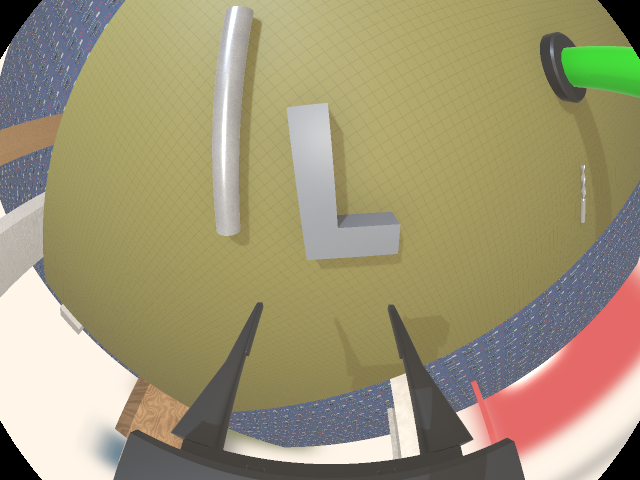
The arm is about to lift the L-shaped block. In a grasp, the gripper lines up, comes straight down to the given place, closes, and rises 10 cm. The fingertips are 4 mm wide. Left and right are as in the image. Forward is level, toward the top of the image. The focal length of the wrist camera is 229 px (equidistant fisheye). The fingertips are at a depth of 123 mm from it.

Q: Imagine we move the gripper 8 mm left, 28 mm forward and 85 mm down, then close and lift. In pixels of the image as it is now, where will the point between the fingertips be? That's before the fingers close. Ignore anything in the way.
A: [316, 205]

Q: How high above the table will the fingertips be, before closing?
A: 23 mm

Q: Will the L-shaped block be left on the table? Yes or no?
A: No
